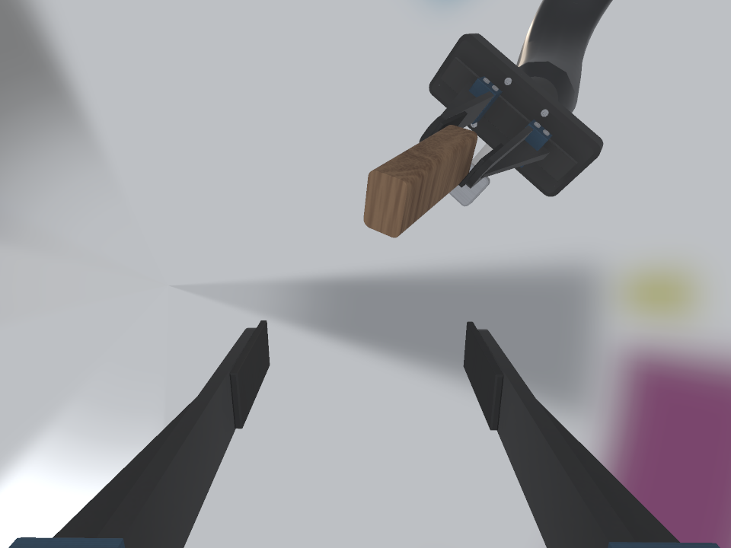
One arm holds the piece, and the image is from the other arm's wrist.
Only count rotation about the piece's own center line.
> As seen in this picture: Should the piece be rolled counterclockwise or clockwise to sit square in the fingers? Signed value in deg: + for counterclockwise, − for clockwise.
-25
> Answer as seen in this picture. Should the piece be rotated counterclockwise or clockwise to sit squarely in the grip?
Clockwise
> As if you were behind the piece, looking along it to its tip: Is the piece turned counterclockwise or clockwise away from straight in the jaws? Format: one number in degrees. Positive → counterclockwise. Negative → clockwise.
-25
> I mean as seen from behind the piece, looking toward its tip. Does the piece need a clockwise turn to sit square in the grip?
No
